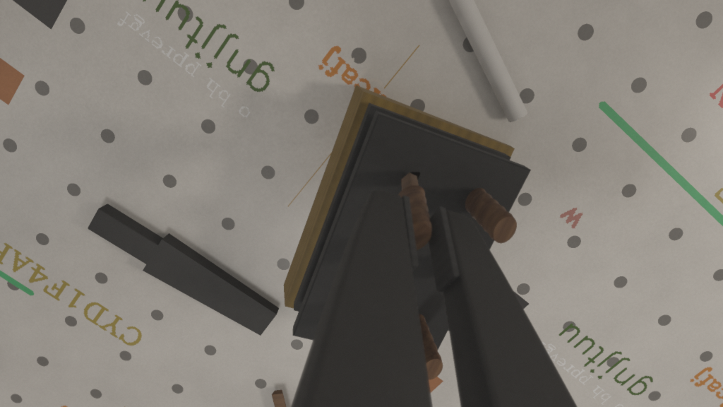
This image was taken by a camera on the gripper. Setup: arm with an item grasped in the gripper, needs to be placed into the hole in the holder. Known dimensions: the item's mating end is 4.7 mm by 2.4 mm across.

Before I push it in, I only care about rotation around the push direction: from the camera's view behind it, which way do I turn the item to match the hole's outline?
Counterclockwise

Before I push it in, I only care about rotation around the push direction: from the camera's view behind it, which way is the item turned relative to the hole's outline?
Clockwise

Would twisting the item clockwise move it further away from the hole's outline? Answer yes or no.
Yes

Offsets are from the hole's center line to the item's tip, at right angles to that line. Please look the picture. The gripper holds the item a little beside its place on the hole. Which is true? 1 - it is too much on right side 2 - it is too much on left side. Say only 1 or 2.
2

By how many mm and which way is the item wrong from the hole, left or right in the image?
1.7 mm left

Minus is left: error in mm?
-1.7 mm

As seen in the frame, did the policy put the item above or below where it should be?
Above

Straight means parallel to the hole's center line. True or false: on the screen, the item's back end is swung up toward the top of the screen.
False

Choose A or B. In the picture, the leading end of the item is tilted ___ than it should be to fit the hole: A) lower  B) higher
B

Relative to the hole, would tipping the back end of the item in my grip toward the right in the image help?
Yes

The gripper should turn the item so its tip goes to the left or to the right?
So the tip goes to the left.

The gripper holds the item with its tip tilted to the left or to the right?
The tip is tilted to the right.
